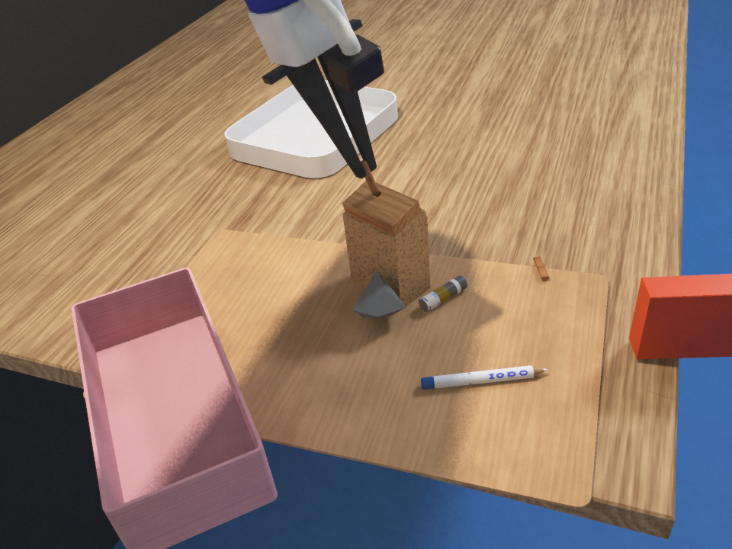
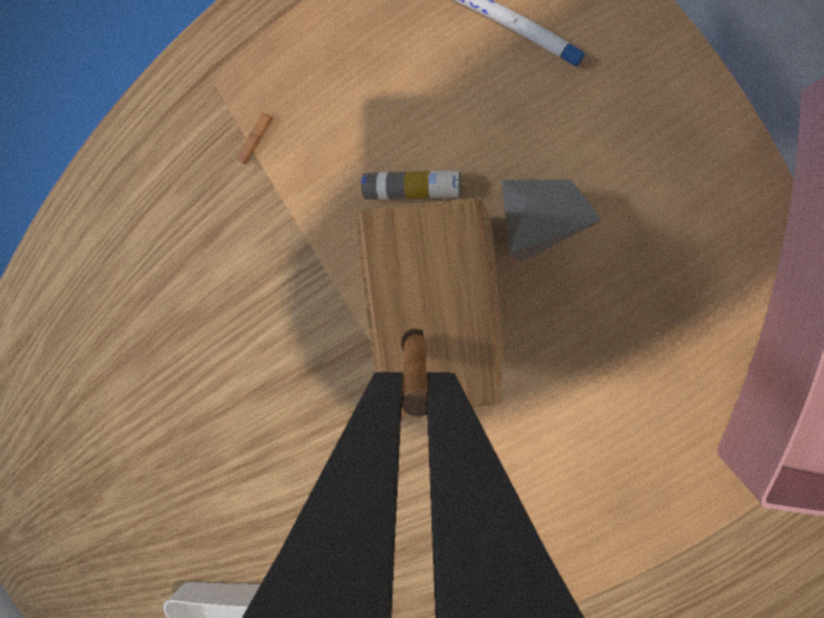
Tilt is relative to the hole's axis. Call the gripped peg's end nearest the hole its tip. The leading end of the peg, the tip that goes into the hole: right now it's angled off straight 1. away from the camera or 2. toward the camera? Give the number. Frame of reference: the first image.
2
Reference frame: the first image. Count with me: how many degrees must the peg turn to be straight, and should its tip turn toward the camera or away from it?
12 degrees, away from the camera.
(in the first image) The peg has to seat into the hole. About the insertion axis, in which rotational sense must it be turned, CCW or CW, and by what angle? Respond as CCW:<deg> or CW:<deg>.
CCW:7
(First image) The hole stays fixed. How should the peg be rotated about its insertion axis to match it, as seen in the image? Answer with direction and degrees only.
counterclockwise 7 degrees
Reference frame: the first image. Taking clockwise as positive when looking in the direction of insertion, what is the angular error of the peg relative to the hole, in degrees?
7°
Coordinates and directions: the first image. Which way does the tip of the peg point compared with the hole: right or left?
Right
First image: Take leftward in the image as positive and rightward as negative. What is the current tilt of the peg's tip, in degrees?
-4°
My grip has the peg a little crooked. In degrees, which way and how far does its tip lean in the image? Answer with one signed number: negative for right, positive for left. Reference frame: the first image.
-4°
